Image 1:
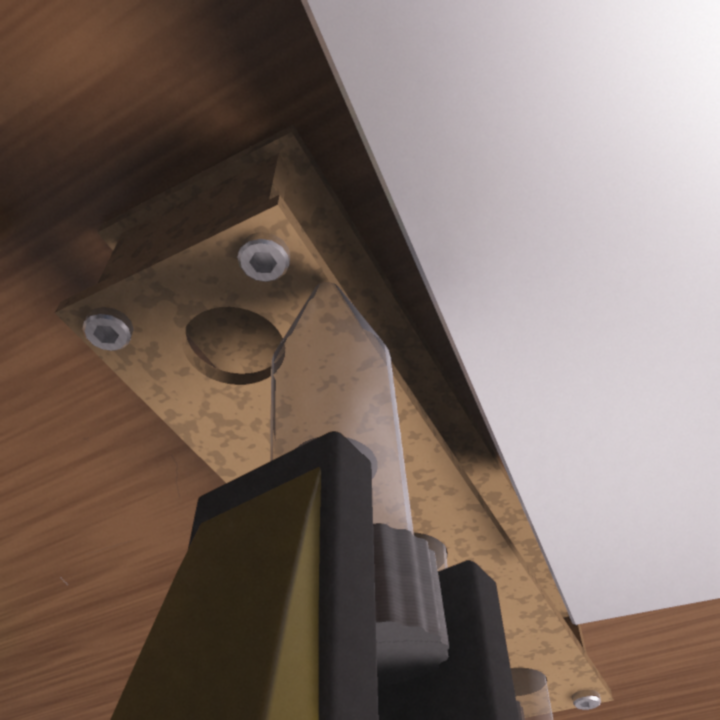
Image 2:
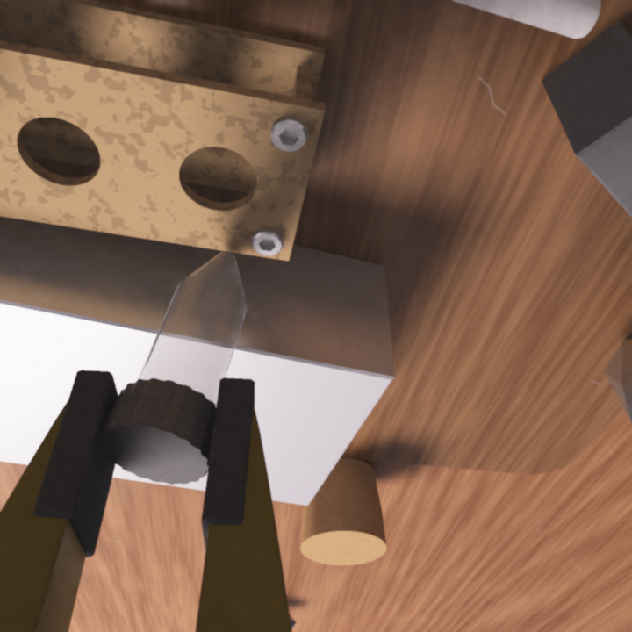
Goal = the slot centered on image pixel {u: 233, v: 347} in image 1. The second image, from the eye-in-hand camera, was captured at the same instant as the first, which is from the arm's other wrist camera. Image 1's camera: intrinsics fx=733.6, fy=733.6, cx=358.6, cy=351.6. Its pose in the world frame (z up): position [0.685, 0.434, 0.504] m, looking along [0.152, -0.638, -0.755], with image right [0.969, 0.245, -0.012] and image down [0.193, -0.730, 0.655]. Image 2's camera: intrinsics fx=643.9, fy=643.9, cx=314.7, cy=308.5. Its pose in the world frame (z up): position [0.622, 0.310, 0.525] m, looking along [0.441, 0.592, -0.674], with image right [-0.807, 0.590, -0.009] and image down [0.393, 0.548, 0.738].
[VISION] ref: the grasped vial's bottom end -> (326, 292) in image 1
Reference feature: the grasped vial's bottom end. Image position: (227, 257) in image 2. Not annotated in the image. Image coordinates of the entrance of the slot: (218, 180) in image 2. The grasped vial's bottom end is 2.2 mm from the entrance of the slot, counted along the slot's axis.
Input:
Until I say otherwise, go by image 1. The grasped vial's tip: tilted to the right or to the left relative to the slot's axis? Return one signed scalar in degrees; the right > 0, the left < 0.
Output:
-6
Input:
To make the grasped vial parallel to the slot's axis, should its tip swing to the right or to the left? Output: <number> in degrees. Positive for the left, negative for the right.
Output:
-6
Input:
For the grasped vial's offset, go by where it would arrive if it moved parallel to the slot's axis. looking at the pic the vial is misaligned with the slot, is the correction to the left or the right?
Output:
to the left
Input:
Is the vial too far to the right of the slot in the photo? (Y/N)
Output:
Y
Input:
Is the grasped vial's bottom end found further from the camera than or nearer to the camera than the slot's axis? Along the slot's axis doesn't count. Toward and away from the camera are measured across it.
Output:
nearer
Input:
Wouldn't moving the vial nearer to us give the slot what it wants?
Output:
No
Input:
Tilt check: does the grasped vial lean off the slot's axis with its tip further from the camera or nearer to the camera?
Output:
nearer
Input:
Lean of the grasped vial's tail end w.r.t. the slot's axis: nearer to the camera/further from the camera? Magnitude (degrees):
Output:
further, 6 deg
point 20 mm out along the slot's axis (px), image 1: (211, 449)
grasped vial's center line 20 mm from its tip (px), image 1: (333, 408)
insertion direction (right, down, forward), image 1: [0.01, -0.66, 0.76]
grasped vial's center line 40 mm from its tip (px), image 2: (171, 410)
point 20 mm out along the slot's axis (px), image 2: (205, 248)
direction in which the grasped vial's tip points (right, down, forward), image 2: [0.15, -0.72, 0.68]
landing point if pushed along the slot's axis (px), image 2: (228, 250)
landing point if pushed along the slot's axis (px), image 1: (327, 282)
